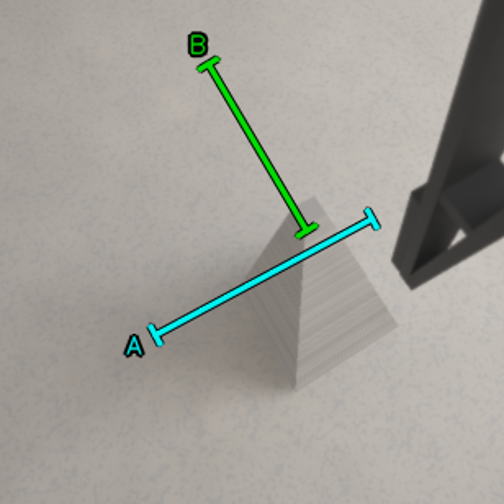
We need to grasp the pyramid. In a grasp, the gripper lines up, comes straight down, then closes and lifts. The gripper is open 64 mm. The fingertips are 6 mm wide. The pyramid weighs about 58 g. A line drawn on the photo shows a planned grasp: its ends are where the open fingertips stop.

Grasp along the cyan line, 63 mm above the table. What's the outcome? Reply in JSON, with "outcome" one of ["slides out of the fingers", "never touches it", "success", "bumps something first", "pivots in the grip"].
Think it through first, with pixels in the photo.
Open fingertips: [155, 335] and [372, 218]
Way in: clear.
The fingers overlap it by 22 mm from their tips.
Width at the pads: 16 mm
Once gripped, the pads press on it about 15° from head-on.
Weight: about 58 g
Center of mass: [315, 287], 2 mm horizontally from the middle of where it's gripped
The pads can hold that.
Answer: {"outcome": "success"}
